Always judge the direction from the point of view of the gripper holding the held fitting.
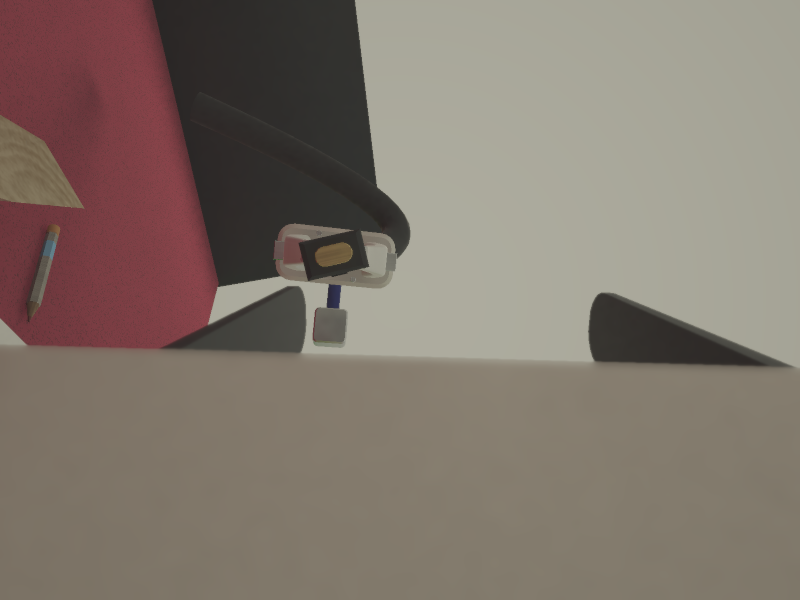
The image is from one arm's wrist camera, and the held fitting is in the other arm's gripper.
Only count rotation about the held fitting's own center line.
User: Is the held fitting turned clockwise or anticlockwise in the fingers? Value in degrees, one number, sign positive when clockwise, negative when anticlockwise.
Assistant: 19
